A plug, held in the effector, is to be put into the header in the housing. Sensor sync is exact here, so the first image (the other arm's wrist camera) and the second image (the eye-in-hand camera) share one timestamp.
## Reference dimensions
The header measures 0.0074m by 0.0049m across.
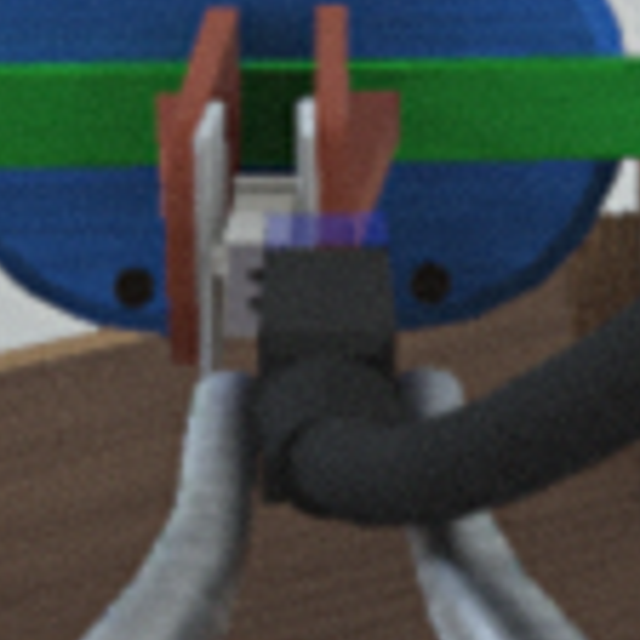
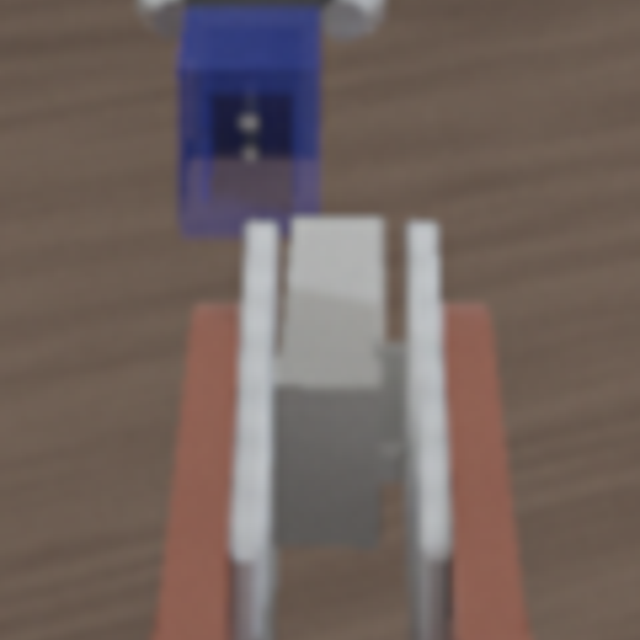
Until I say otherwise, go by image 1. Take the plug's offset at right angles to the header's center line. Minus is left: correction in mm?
5 mm

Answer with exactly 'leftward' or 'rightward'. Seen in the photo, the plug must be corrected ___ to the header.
rightward

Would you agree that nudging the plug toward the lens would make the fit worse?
No

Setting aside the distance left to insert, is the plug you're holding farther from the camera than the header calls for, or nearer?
Farther

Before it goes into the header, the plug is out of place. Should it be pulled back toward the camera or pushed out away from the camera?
Pulled back
